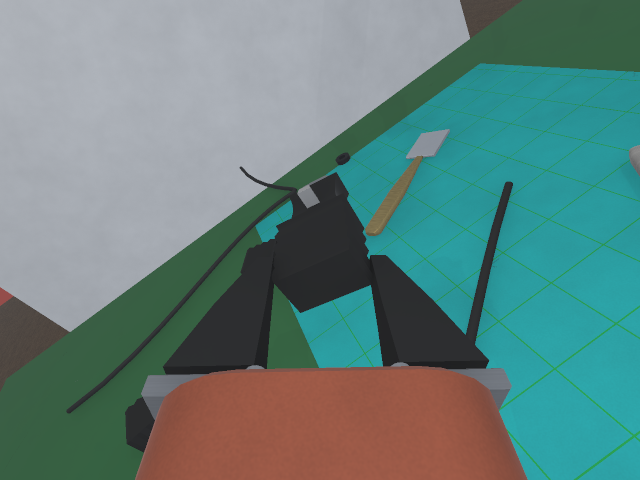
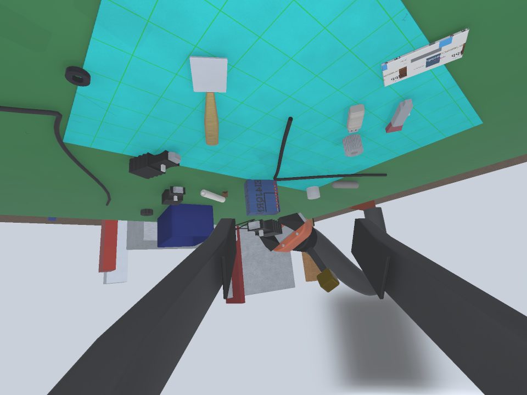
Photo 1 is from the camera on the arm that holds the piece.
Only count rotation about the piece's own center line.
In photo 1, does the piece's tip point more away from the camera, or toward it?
away

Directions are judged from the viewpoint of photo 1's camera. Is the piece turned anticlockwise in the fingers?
yes
